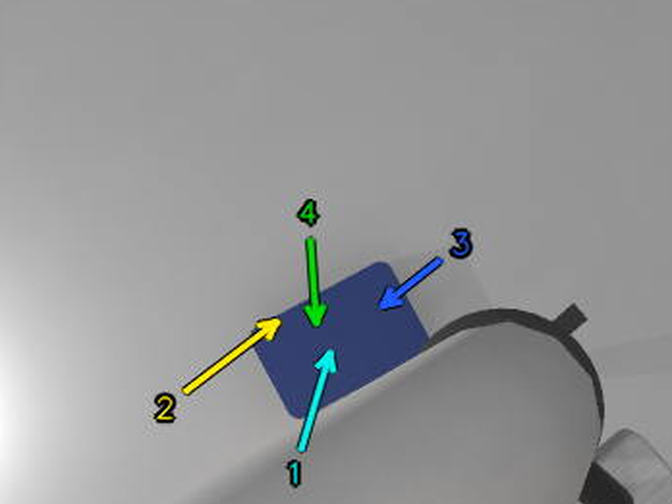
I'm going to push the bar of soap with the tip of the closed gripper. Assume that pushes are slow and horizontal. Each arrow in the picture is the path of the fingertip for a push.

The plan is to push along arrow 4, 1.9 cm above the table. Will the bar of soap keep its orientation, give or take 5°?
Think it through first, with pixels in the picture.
The push goes from (310, 240) to (316, 322).
In the picture, it goes mostly down.
The center of mass is at (341, 339).
The push's line passes left of the center of mass.
Pushing down, left of the center of mass, turns it counterclockwise.
Answer: No
